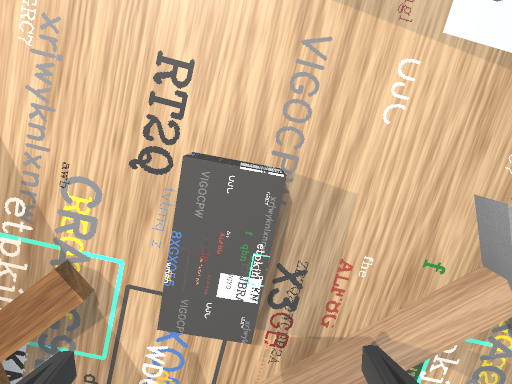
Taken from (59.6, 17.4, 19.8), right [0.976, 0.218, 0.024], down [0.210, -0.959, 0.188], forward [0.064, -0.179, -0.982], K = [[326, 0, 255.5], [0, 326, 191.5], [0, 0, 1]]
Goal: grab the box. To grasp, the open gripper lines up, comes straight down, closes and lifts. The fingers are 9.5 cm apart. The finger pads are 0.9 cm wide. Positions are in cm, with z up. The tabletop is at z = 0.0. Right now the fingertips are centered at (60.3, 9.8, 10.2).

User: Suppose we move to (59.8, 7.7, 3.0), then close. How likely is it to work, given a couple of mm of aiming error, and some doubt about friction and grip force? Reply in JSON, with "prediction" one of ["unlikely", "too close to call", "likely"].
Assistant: {"prediction": "too close to call"}

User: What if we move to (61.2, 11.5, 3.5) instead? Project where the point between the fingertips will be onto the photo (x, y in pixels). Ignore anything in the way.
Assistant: (252, 246)

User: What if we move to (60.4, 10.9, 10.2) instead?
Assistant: (228, 333)
